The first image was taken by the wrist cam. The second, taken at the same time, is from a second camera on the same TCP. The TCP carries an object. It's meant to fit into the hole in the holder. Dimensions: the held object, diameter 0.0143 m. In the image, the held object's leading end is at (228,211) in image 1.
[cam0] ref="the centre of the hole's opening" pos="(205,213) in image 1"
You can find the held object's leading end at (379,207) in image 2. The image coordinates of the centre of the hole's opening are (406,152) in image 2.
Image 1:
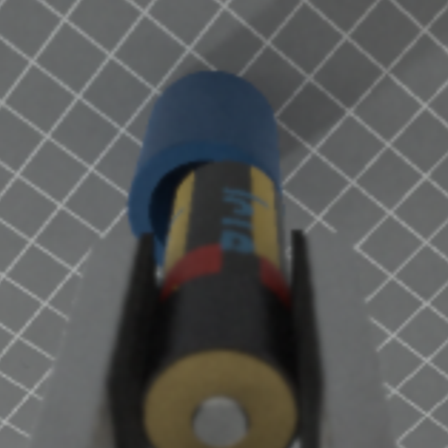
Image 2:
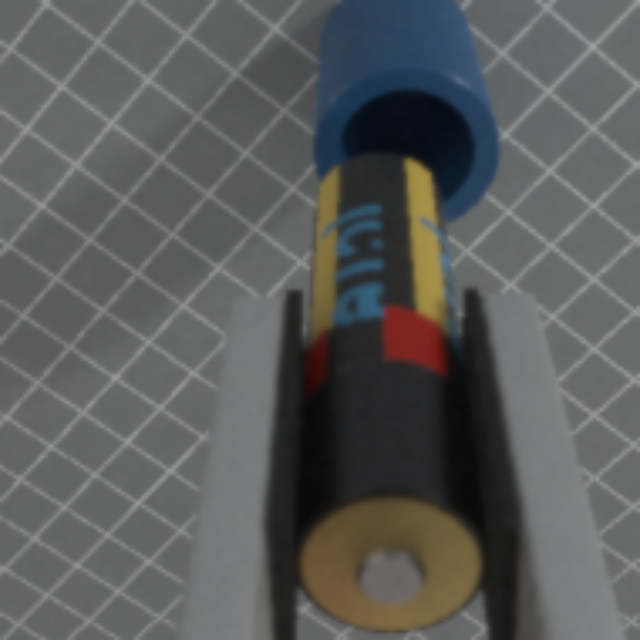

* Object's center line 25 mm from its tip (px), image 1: (225,293)
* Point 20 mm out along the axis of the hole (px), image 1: (199,279)
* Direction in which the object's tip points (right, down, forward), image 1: [-0.04, -0.44, 0.90]
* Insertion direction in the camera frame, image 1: [-0.03, -0.48, 0.88]
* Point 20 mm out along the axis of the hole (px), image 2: (415,239)
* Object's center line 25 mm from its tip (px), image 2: (383,349)
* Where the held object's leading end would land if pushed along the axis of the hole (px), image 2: (377,178)
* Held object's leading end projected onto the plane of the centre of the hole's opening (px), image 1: (228,191)

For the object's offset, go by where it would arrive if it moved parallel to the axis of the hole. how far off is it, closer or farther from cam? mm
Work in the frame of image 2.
farther, 3.1 mm

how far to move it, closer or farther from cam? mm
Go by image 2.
closer, 3.1 mm

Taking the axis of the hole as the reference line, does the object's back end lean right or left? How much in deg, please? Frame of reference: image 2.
1° left

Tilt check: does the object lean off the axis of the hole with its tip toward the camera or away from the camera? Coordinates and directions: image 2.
Toward

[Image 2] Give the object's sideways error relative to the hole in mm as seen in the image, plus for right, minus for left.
-3.6 mm

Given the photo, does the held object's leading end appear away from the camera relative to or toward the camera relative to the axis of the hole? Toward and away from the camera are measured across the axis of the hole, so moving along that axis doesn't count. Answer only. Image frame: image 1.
Toward

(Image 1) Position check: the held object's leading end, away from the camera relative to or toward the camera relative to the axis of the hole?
Toward
